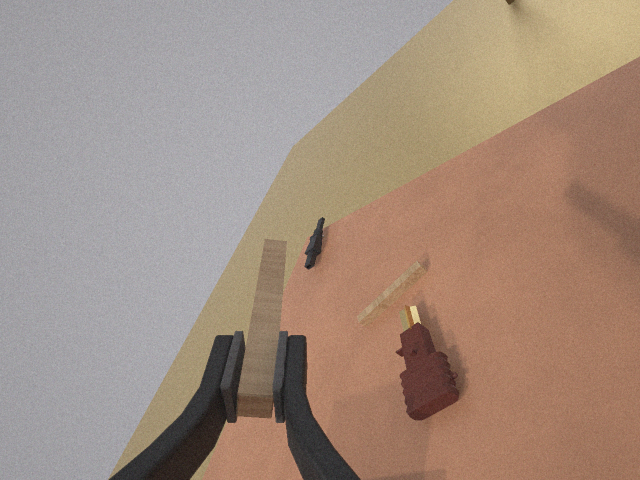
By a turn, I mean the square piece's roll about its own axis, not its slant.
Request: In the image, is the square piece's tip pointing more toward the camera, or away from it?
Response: Away

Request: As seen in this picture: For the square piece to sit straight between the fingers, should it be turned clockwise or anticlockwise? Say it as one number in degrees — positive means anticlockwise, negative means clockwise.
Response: 9

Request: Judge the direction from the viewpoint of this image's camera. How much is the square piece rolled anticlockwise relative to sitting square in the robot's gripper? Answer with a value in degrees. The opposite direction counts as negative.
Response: -9

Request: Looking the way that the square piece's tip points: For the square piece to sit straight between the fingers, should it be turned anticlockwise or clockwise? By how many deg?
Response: Anticlockwise, 9°

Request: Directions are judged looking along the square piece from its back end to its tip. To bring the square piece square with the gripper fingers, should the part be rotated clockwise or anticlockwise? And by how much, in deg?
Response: Anticlockwise, 9°
